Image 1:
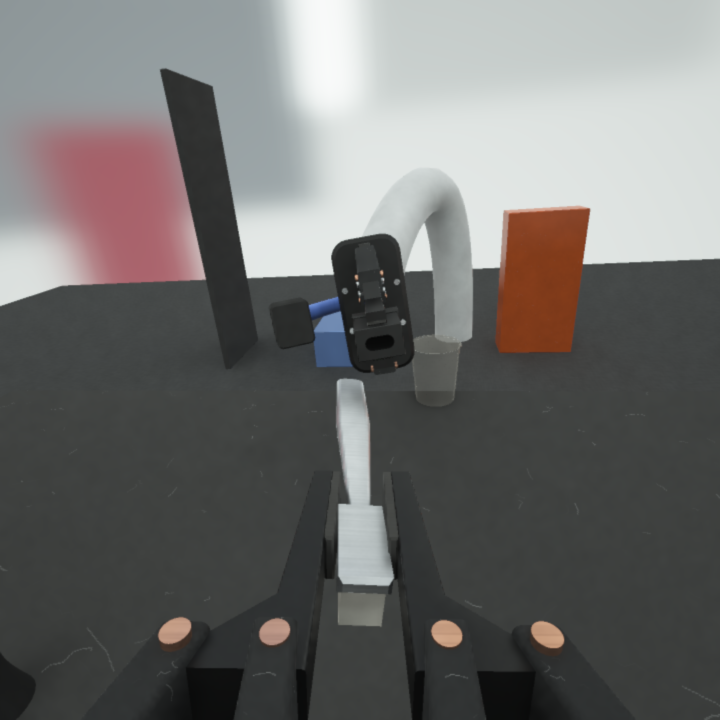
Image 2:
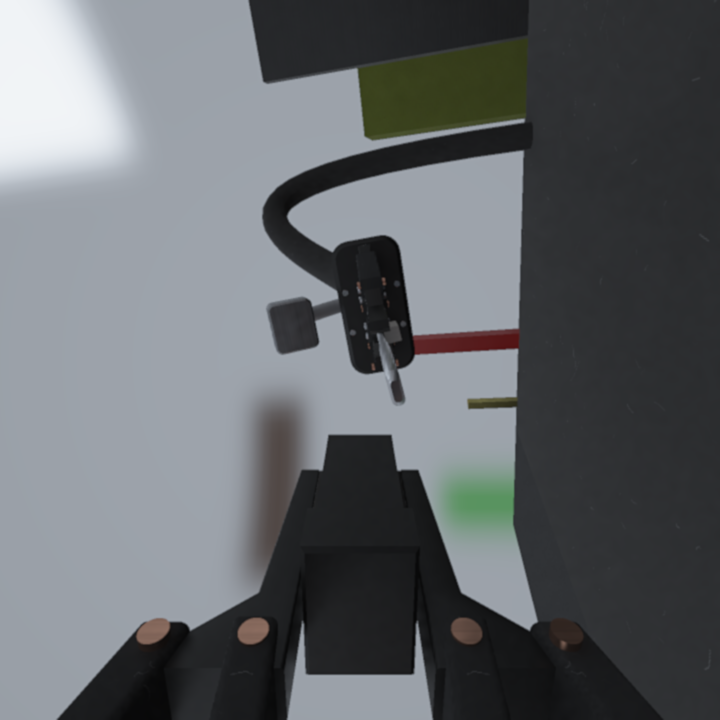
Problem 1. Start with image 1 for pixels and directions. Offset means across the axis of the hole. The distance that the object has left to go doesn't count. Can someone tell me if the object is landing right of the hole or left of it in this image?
It's landing left of it.
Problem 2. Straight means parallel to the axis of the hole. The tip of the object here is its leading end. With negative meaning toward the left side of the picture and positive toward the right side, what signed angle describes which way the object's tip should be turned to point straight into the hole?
+3°
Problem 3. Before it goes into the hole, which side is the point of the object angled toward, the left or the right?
It's angled toward the left.
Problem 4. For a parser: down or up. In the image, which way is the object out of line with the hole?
down
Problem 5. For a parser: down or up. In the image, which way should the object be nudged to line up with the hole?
up
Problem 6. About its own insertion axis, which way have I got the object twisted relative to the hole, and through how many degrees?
Clockwise, through 15 degrees.
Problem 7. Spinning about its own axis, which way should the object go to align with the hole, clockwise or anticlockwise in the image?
It should go anticlockwise.
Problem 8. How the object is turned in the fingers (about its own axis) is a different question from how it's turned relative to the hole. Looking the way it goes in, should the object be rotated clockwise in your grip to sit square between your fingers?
No
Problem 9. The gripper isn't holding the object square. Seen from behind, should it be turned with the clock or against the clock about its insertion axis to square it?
It should be turned against the clock.
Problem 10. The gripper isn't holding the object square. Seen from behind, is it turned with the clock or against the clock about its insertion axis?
It's turned with the clock.
